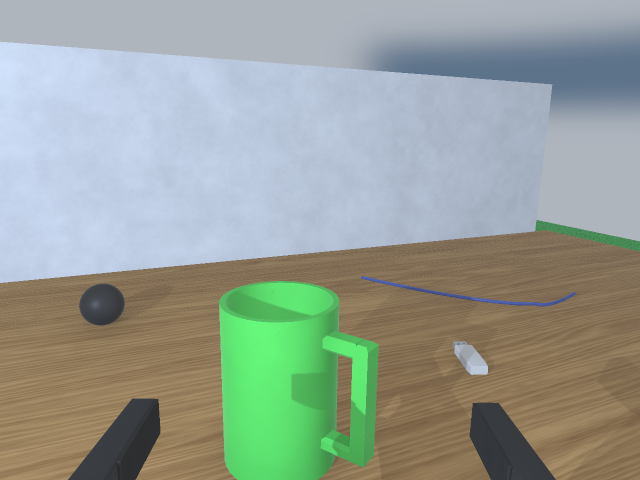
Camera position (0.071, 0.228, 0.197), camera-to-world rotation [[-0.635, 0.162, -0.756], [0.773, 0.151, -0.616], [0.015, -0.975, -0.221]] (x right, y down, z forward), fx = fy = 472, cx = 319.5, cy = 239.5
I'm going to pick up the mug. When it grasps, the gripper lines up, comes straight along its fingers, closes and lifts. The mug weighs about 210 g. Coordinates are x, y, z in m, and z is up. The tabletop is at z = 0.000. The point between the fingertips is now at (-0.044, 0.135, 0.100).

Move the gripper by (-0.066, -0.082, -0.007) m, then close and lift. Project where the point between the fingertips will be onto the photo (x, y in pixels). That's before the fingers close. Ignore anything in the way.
(279, 320)

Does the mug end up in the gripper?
Yes
